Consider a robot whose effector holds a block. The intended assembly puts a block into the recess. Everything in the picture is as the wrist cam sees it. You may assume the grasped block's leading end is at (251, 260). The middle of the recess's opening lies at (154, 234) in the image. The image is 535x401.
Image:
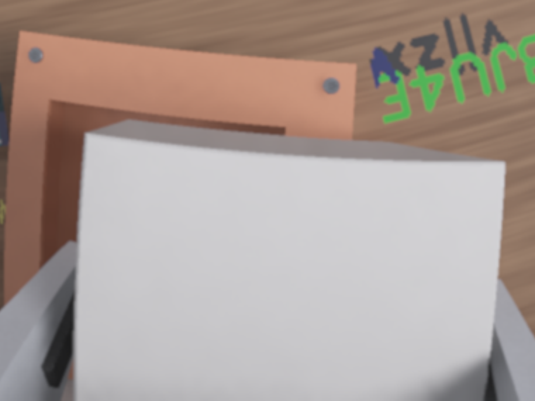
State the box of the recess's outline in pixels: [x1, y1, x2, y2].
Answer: [39, 98, 285, 360]
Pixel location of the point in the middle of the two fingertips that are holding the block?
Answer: (281, 282)
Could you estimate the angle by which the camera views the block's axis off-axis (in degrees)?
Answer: 15
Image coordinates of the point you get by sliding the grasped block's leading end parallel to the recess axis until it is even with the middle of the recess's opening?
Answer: (257, 246)
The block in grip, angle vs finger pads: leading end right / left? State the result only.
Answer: left
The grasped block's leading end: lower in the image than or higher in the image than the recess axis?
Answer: lower
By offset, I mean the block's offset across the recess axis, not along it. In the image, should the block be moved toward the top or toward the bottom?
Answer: Top
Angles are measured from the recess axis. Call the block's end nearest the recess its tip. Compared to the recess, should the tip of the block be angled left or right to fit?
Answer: Right.
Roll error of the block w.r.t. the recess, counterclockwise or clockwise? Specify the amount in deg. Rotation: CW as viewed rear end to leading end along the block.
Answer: 1 deg clockwise
